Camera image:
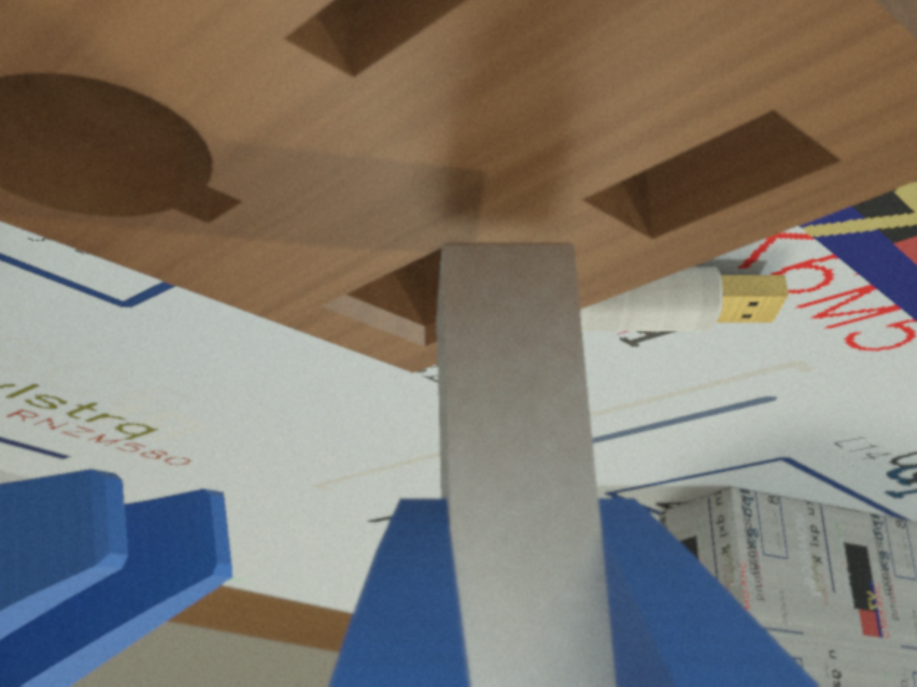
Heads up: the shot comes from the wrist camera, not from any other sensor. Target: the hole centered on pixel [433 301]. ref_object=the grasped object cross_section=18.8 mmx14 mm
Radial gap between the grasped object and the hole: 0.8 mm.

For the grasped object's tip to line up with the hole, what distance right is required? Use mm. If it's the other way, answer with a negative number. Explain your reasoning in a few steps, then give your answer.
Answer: Leading end at (500,280), hole at (433,301)
Gap along the axis ≈ 7.8 mm
Pushed straight in, it lands at (499,221)
Its miss has a component of 65.6 px right
Scale that way ≈ 7.93 px/mm
Offset = 65.6 / 7.93 = 8.3 mm
Final answer: -8.3
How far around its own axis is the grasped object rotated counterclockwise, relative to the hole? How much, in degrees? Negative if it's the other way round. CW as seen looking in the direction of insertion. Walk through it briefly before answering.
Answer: Across its leading end, its midline runs from (443,281) to (558,280)
Matched to the hole, that would run from (459,263) to (539,297)
So it's rolled about 42° counterclockwise
Final answer: 42
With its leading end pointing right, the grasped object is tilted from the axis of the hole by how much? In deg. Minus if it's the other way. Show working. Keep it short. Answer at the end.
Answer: Leading end at (500,280)
30 mm back along its center line: (515,546)
If it were straight, that would be at (504,546)
The difference has a component of 10.6 px right
At about 9.96 px/mm, that's 10.6 / 9.96 = 1.1 mm
Its back end leans asin(1.1 / 30) = 2° that way, so its leading end points left
Final answer: -2
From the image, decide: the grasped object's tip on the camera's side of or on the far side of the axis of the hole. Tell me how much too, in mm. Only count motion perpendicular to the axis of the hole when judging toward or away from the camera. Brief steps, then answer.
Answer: Leading end at (500,280), hole at (433,301)
Gap along the axis ≈ 7.8 mm
Pushed straight in, it lands at (499,221)
Its miss has a component of 79.8 px towards the camera
Scale that way ≈ 3.65 px/mm
Offset = 79.8 / 3.65 = 21.9 mm
Final answer: Camera's side, 21.9 mm
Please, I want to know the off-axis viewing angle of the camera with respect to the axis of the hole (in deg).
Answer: 64°
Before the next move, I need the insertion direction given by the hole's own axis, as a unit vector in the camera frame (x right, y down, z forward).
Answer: [0.03, -0.88, 0.48]
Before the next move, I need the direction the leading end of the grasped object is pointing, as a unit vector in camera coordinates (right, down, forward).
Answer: [0.00, -0.88, 0.48]
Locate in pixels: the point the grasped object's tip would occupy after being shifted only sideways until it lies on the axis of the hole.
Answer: (432,354)
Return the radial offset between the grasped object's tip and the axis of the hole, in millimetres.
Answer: 23.4 mm
